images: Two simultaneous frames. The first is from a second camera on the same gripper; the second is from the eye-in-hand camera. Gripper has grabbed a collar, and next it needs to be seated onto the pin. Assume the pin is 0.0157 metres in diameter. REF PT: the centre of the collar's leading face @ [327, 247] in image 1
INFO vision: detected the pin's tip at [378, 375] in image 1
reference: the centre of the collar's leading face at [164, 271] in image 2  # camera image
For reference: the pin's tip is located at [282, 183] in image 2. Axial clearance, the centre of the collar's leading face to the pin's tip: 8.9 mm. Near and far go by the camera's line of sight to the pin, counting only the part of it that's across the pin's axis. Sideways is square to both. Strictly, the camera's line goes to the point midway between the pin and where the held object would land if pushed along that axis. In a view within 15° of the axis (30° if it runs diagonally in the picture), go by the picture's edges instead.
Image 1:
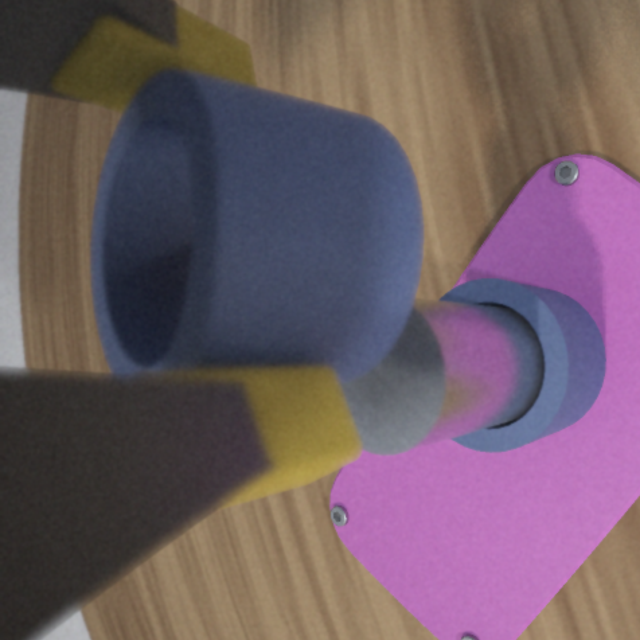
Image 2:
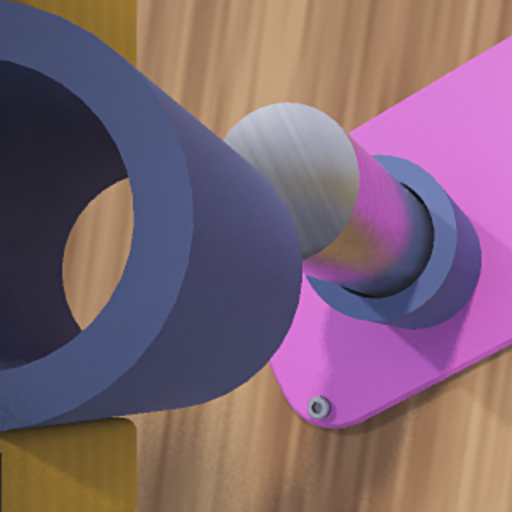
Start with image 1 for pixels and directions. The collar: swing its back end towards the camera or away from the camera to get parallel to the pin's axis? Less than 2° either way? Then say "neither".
towards
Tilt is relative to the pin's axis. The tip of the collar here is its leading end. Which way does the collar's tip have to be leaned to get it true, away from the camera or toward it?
Away
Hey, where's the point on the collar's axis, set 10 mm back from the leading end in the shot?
[230, 243]
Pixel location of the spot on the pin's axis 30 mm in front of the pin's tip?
[108, 399]
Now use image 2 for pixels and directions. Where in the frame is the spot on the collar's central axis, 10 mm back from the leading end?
[78, 246]
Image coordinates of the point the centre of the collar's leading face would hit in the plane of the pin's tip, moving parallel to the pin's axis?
[230, 286]
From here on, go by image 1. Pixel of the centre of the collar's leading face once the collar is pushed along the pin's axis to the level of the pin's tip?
[385, 258]
